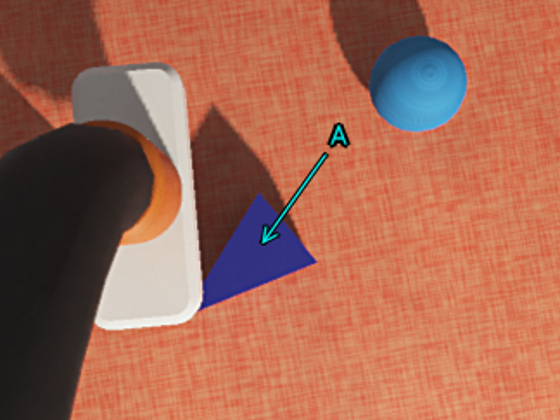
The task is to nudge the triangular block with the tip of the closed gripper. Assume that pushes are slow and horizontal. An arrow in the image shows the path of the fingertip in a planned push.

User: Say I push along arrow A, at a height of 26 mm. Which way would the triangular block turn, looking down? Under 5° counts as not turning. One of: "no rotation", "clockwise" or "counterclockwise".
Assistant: no rotation
